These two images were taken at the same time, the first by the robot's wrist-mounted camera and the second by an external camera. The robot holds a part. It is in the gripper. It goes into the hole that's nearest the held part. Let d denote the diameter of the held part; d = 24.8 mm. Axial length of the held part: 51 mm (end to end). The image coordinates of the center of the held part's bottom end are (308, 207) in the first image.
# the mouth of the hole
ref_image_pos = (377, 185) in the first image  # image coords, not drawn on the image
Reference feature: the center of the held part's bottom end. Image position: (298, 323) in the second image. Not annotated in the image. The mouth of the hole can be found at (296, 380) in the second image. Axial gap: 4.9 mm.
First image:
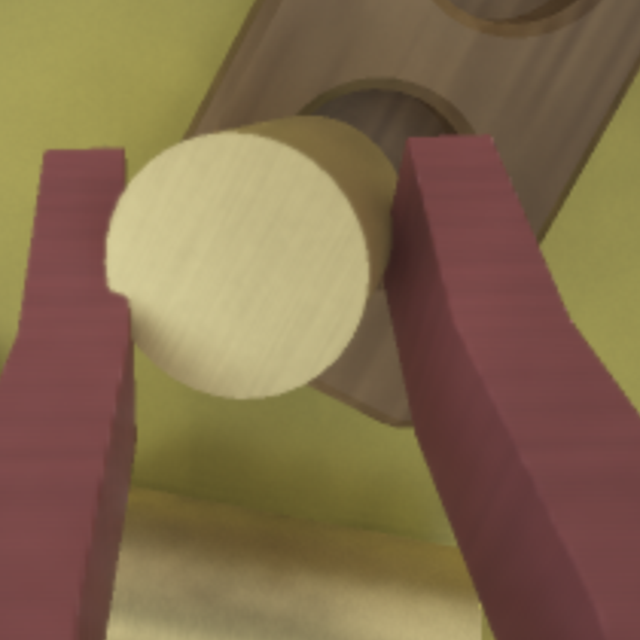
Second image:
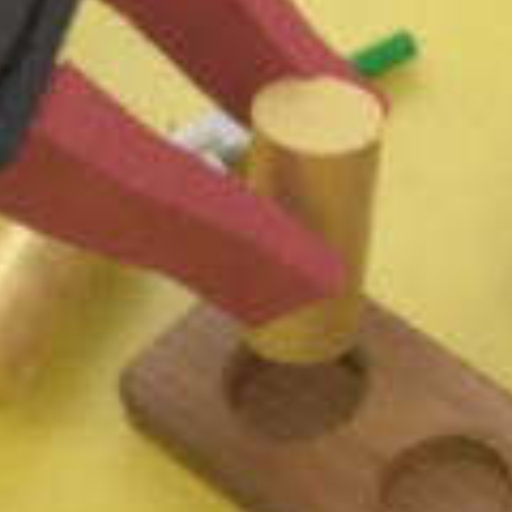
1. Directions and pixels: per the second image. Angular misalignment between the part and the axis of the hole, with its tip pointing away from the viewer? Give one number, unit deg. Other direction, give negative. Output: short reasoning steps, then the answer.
Tip at (298, 323)
50 mm back along its center line: (318, 118)
If it were straight, that would be at (269, 164)
The difference has a component of 44.2 px away from the viewer
At about 4.09 px/mm, that's 44.2 / 4.09 = 10.8 mm
Its tail end leans asin(10.8 / 50) = 12° that way, so its tip points toward the viewer
Final answer: -12

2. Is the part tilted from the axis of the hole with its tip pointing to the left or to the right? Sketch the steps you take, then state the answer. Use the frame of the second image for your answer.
Tip at (298, 323)
50 mm back along its center line: (318, 118)
If it were straight, that would be at (269, 164)
The difference has a component of 57.2 px to the right
At about 5.4 px/mm, that's 57.2 / 5.4 = 10.6 mm
Its tail end leans asin(10.6 / 50) = 12° that way, so its tip points to the left
Final answer: Left

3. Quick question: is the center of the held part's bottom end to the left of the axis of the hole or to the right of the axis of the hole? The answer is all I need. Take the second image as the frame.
Right

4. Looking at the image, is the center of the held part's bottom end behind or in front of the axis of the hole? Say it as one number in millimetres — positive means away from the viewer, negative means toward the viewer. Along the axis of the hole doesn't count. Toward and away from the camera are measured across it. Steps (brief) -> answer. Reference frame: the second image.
The second image: tip at (298, 323), hole at (296, 380)
The first image: tip at (308, 207), hole at (377, 185)
Let g be the gap along the axis, d the offset away from the second image's camera, and s the offset to the right in the second image
s ≈ 2.4 mm
In the second image it looks 11.1 mm out along the axis: 0.58 g + 0.82 d = 11.1
In the first image it looks 8.5 mm across the axis (down is positive): 0.93 d - 0.37 s = 8.5
Solving: g = 4.9 mm, d = 10.1 mm
Final answer: +10.1
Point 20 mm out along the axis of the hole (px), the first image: (413, 217)
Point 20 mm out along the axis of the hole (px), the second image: (285, 321)
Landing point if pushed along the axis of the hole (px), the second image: (300, 337)
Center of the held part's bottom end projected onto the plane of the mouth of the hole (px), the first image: (302, 199)
